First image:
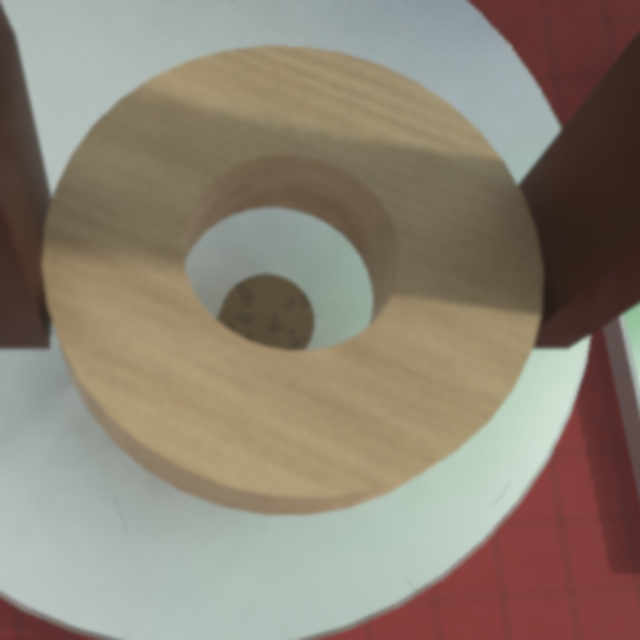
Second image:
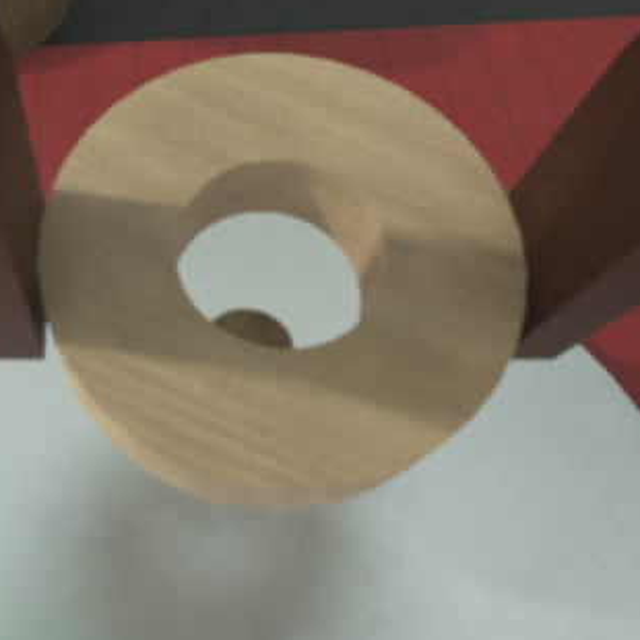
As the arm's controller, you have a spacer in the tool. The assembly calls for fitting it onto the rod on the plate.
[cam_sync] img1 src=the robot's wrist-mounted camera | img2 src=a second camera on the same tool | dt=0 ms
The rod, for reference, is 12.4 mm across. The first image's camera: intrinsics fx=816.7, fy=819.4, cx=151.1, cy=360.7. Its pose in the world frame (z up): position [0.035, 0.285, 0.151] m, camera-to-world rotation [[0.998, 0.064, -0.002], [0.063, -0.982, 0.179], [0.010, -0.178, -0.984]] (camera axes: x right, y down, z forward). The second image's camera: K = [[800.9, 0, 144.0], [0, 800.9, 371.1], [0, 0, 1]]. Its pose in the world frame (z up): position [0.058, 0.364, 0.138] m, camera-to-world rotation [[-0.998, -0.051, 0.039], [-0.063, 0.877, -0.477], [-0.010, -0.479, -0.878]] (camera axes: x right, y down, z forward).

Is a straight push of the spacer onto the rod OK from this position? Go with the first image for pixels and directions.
Not yet. Swing the spacer's tail end 9° down in the image, pivoting on its lower end. Then slide it straight on.
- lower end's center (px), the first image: [275, 293]
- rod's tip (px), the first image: [267, 319]
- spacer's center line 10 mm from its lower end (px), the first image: [289, 253]
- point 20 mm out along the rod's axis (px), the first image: [295, 276]
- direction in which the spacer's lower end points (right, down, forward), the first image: [0.00, 0.33, 0.94]
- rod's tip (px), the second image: [246, 347]
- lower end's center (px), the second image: [265, 294]
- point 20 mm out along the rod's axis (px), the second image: [265, 255]
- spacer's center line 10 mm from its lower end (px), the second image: [279, 254]
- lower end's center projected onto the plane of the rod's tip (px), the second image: [253, 348]
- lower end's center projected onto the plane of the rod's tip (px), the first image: [260, 318]
